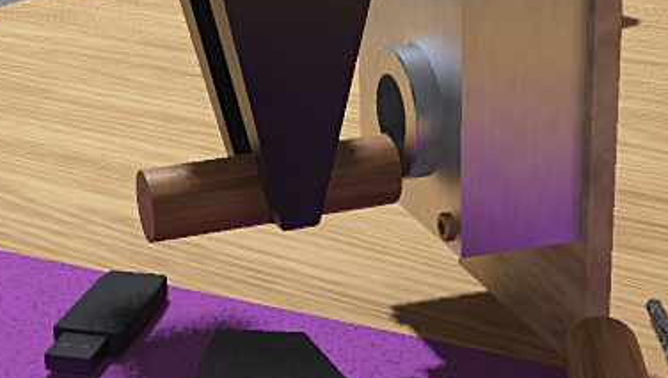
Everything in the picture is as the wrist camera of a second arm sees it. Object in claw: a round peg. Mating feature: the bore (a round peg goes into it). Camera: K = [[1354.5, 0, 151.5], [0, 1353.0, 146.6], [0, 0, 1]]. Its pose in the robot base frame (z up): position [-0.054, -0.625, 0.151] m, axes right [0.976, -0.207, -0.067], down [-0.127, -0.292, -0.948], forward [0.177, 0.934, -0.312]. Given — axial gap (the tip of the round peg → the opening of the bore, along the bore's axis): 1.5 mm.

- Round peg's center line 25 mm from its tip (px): (284, 184)
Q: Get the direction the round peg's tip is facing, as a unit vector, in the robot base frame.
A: [1.00, 0.04, 0.00]
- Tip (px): (387, 168)
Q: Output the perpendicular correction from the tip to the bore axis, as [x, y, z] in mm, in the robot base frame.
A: [0.0, 1.5, 12.7]
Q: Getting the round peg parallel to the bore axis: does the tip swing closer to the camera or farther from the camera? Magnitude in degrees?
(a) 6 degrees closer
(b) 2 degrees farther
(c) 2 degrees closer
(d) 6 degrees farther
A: c
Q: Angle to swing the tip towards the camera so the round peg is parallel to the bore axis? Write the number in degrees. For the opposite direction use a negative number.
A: 2
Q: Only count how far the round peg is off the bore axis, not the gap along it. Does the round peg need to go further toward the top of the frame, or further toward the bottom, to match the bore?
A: Further toward the top
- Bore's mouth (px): (390, 113)
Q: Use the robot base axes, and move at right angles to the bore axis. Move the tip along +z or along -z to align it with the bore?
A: +z
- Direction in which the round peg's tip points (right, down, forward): [0.97, -0.14, 0.21]
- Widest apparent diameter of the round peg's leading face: 71 px
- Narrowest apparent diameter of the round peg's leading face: 27 px
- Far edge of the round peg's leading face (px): (374, 169)
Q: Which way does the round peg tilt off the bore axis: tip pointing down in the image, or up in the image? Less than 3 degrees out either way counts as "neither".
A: neither
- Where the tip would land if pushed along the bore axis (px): (393, 167)
